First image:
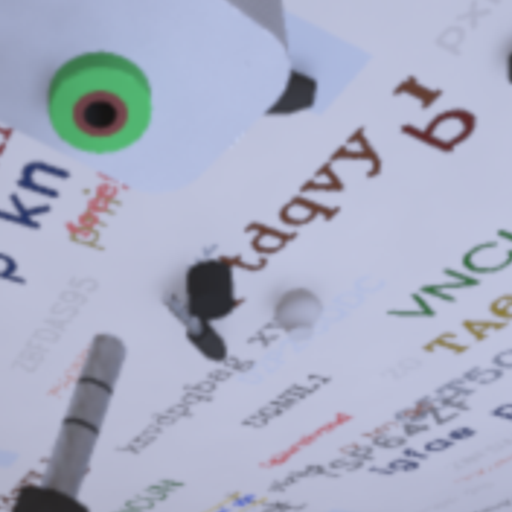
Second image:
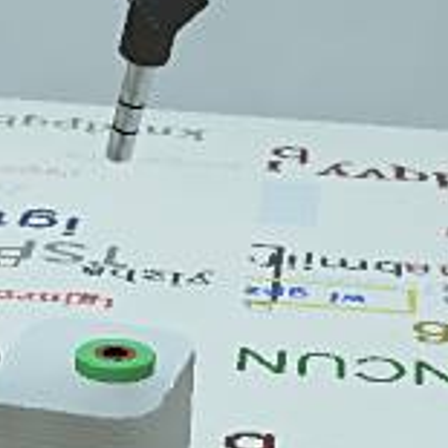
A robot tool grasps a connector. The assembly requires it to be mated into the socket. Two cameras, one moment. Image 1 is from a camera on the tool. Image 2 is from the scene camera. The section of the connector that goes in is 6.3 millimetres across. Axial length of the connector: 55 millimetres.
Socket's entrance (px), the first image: (100, 114)
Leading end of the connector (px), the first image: (111, 340)
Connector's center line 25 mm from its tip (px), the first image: (64, 473)
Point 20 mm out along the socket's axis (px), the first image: (102, 200)
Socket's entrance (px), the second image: (115, 352)
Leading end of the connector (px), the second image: (117, 158)
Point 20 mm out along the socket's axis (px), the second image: (118, 276)
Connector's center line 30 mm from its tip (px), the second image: (144, 53)
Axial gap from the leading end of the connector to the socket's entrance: 5.00 cm
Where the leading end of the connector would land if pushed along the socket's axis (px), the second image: (109, 351)
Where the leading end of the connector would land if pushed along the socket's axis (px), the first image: (105, 109)
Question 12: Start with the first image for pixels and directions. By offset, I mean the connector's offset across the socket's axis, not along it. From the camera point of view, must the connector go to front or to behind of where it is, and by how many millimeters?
To behind, 1.1 mm
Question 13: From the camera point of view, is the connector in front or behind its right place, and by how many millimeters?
In front, 1.1 mm
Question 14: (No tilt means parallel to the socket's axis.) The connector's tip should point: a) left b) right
a
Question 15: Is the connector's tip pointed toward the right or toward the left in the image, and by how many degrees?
Toward the right, 19°
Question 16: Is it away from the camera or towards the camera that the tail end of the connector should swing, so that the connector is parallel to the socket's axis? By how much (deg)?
Towards, 4°
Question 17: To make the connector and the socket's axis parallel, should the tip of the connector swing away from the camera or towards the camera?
Away
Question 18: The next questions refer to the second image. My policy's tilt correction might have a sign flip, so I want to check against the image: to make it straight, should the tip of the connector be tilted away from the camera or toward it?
The tip should be tilted toward the camera.
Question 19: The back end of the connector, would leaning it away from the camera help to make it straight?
Yes
